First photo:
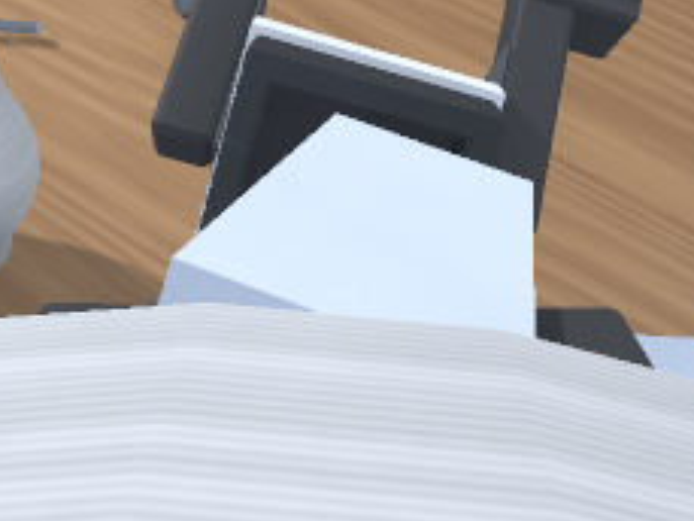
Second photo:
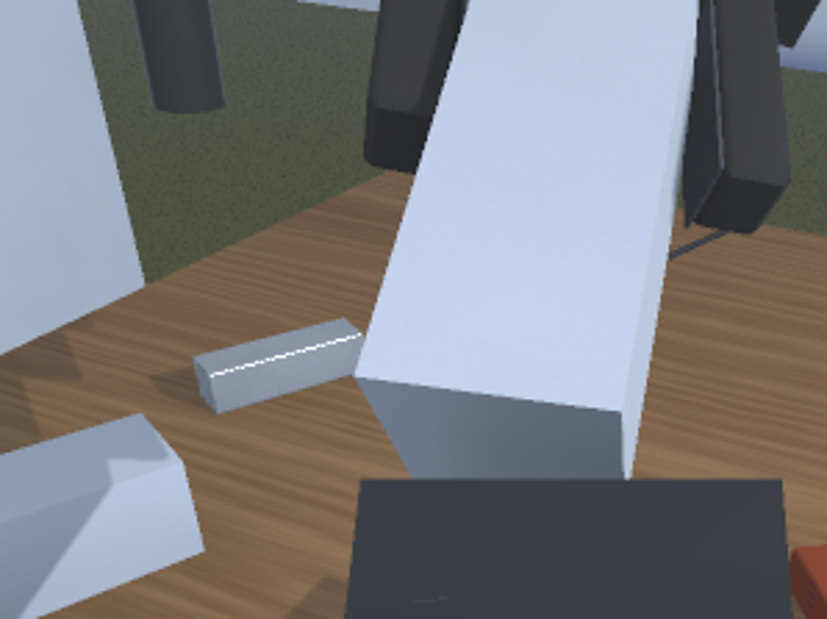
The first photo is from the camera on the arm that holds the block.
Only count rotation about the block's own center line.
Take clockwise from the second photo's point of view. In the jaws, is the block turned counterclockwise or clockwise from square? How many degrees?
18 degrees counterclockwise

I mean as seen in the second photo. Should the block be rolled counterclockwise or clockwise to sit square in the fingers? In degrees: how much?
18 degrees clockwise

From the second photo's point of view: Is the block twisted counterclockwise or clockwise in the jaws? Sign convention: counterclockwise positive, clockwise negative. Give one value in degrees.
+18

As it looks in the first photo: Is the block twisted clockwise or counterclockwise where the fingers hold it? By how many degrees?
18 degrees clockwise
